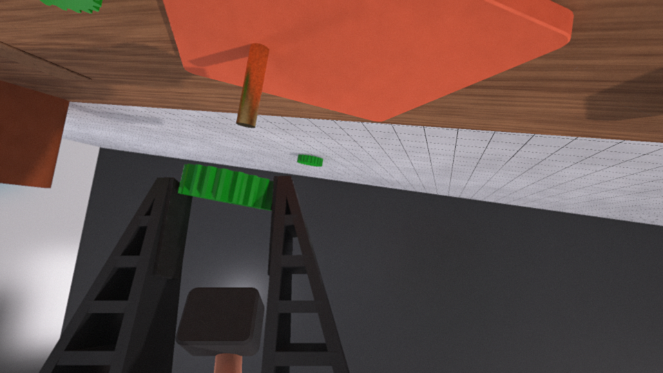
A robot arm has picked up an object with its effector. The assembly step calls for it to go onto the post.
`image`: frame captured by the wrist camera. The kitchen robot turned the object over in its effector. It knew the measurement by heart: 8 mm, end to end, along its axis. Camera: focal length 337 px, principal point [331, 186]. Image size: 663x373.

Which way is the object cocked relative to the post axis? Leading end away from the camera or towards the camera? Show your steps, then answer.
If it were straight, the object would be seen about 88° from end-on
It's seen about 85° from end-on
Its rear end leans 88 - 85 = 3° towards the camera, so its leading end points away from the camera
Final answer: Away
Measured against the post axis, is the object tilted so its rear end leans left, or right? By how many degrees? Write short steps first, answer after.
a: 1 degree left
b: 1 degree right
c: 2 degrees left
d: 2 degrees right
Leading end at [235, 175]
10 mm back along its center line: [228, 208]
If it were straight, that would be at [229, 208]
The difference has a component of 1.1 px left
At about 3.5 px/mm, that's 1.1 / 3.5 = 0.3 mm
Its rear end leans asin(0.3 / 10) = 2° that way, so its leading end points right
Final answer: c
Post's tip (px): [245, 125]
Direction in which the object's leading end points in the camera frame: [0.18, -0.98, 0.12]
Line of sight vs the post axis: 79 degrees
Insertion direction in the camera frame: [0.16, -0.98, 0.06]
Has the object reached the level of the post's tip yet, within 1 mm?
No
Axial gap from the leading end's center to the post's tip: 15.7 mm
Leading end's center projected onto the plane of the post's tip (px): [244, 124]
